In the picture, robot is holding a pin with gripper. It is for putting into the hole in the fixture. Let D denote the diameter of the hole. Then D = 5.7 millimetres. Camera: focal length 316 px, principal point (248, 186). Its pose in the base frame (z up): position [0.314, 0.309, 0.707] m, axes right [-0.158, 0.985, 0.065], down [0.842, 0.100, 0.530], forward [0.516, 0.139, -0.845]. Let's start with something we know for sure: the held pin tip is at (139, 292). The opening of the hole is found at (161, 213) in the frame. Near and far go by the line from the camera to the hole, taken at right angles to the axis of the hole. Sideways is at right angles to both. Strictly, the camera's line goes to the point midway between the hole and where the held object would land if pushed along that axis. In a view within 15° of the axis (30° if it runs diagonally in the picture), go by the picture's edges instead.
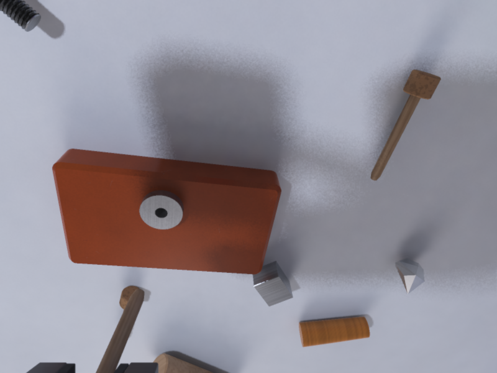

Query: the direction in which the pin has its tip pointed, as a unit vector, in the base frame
[-0.02, 0.12, -0.99]
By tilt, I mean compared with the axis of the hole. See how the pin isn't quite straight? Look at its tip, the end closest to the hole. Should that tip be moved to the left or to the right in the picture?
Left
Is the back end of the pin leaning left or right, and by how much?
Left, 7°
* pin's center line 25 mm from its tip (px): (107, 366)
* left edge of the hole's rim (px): (154, 211)
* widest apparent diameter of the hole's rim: 13 px
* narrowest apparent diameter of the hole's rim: 10 px
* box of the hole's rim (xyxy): [154, 207, 167, 217]
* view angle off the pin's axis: 54°
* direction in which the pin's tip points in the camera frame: [0.06, -0.53, 0.85]
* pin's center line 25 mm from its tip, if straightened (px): (119, 366)
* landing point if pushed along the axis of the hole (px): (161, 214)
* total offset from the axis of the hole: 0.7 mm
